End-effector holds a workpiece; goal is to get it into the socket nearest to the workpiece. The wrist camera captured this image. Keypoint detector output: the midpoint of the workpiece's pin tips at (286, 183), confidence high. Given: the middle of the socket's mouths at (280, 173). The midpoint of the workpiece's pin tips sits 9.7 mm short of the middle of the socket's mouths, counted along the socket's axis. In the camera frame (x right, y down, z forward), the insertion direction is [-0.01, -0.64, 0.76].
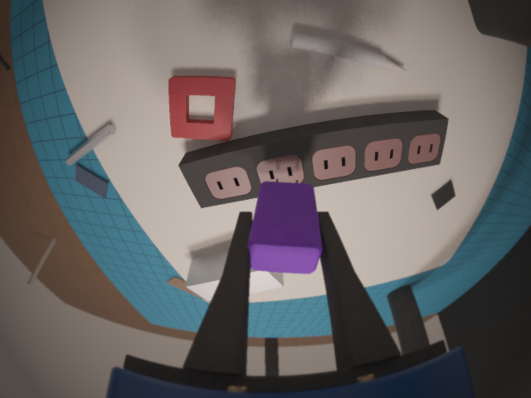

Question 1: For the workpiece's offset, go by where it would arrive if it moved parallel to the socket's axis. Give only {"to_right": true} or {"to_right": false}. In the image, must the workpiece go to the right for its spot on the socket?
{"to_right": false}
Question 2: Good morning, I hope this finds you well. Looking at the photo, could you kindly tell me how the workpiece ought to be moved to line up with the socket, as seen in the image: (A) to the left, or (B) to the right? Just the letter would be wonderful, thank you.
A
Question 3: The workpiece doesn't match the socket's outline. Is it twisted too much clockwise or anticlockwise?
clockwise
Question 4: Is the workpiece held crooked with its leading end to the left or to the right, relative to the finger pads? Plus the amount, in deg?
6 deg right
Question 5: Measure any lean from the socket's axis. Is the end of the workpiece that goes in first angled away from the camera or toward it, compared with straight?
away
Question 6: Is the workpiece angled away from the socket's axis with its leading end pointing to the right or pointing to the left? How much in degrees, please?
5 deg right
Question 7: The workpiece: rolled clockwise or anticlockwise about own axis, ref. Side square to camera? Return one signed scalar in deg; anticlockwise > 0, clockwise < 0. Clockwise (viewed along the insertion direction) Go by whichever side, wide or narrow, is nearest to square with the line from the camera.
-2
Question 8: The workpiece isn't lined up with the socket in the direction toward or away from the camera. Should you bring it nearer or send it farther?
Nearer
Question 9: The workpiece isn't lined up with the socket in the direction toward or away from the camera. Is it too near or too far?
Too far
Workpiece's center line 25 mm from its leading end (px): (286, 207)
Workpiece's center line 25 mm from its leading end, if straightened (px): (290, 208)
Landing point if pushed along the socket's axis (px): (285, 174)
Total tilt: 7 deg
